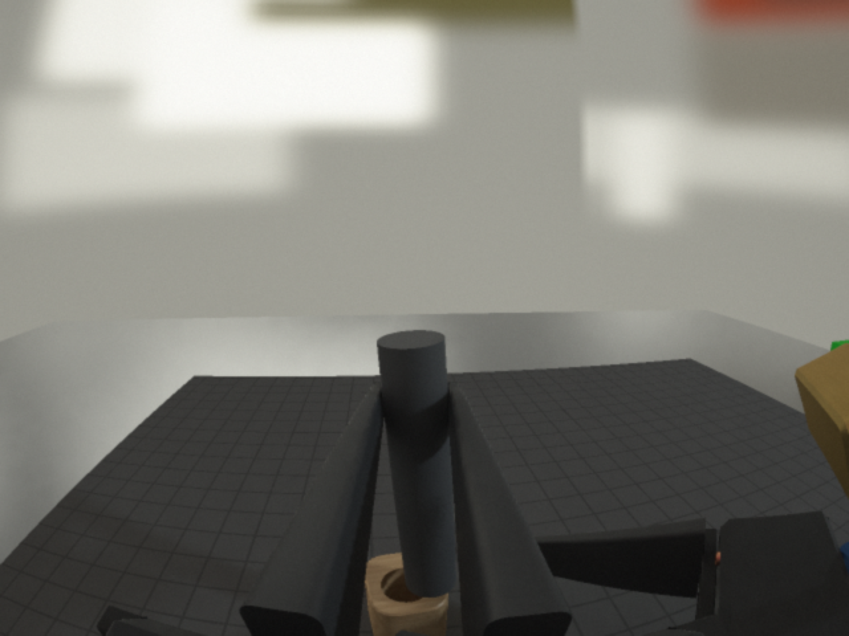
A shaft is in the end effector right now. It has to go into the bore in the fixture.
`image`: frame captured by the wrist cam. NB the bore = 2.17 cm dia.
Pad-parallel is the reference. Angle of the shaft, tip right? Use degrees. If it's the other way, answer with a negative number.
4
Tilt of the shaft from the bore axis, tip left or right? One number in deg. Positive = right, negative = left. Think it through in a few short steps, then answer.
Tip at (430, 579)
50 mm back along its center line: (422, 486)
If it were straight, that would be at (432, 484)
The difference has a component of 9.9 px left
At about 2.83 px/mm, that's 9.9 / 2.83 = 3.5 mm
Its back end leans asin(3.5 / 50) = 4° that way, so its tip points right
Final answer: 4
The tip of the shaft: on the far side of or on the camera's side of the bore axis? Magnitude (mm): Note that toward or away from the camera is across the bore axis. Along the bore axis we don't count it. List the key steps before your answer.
Tip at (430, 579), bore at (405, 584)
Gap along the axis ≈ 7.6 mm
Pushed straight in, it lands at (430, 590)
Its miss has a component of 6.5 px towards the camera
Scale that way ≈ 1.63 px/mm
Offset = 6.5 / 1.63 = 4.0 mm
Final answer: camera's side, 4.0 mm
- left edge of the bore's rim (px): (380, 584)
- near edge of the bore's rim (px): (405, 602)
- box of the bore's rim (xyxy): [380, 567, 430, 602]
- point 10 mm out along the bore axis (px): (405, 569)
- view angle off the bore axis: 42 degrees
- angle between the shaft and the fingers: 95 degrees
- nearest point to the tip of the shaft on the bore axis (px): (405, 573)
